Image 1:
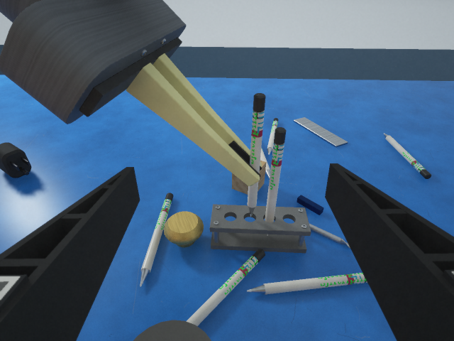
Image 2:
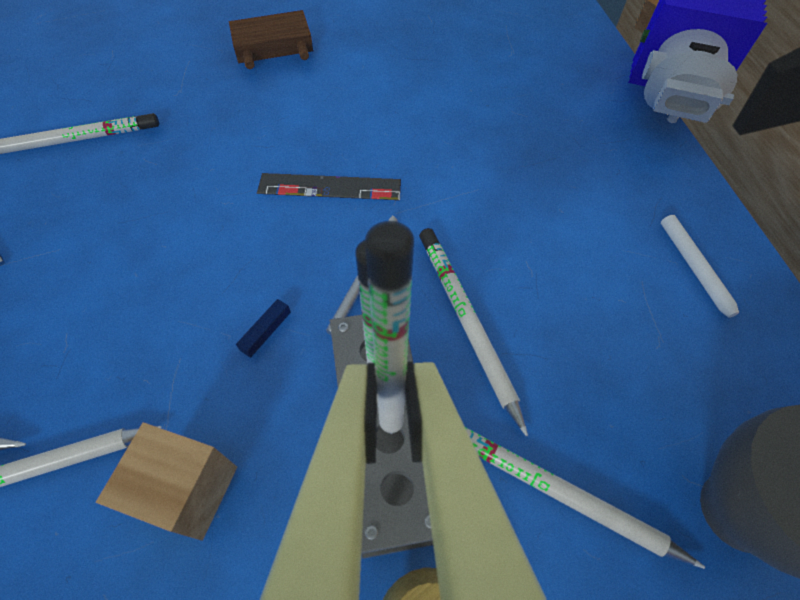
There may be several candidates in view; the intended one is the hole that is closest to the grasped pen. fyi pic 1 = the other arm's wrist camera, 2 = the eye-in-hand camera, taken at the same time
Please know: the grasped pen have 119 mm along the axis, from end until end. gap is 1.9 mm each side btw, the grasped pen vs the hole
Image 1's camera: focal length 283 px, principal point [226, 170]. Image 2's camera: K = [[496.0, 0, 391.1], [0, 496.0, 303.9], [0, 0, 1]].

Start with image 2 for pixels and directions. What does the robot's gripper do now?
It's lined up and straight, so guide it straight in.
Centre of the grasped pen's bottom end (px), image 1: [251, 216]
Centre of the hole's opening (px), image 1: [249, 217]
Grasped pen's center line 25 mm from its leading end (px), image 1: [252, 196]
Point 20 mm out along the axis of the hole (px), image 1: [251, 201]
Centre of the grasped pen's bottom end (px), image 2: [391, 433]
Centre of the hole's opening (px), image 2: [388, 437]
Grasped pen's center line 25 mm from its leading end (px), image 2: [391, 411]
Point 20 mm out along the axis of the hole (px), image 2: [388, 421]
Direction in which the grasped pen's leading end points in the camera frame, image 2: [0.00, 0.51, 0.86]
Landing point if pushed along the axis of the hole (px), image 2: [391, 434]
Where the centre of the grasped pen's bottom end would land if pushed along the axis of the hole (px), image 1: [250, 218]
